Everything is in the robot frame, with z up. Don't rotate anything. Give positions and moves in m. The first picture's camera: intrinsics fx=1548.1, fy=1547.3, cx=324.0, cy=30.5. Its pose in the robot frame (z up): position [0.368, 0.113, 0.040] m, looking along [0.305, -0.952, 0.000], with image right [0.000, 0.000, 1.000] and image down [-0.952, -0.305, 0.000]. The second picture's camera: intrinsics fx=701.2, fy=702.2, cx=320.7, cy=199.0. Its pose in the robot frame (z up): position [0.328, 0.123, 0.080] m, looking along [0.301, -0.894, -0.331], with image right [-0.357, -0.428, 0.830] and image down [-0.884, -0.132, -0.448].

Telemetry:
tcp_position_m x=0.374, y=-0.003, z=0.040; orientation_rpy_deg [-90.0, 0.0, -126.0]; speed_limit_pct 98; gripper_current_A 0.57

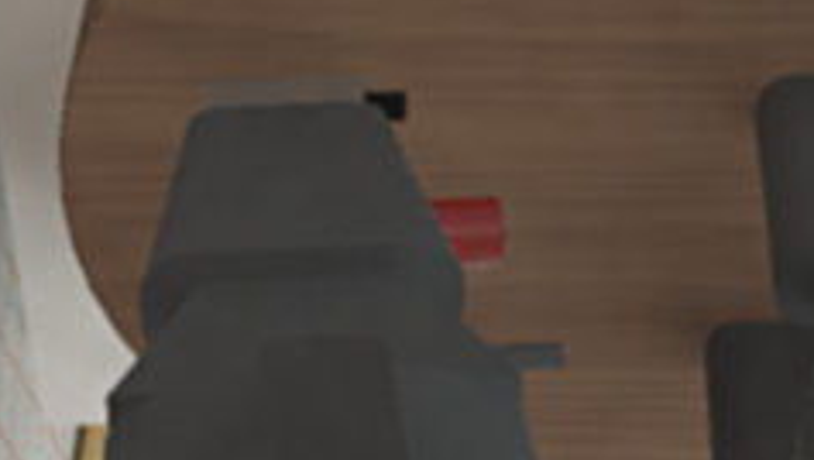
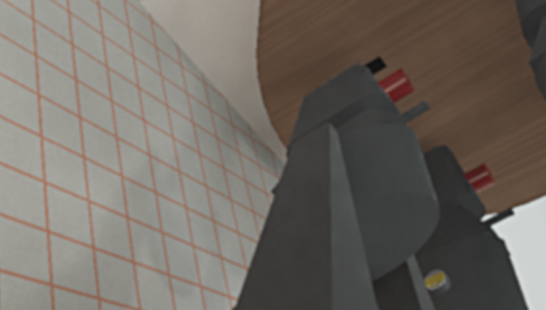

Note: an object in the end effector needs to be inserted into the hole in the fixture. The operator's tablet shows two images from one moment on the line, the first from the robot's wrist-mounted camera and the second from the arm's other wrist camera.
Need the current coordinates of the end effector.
x=0.374, y=-0.003, z=0.040
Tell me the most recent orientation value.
[-90.0, 0.0, -126.0]
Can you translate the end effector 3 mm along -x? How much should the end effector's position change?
x=-0.003, y=0.000, z=0.000
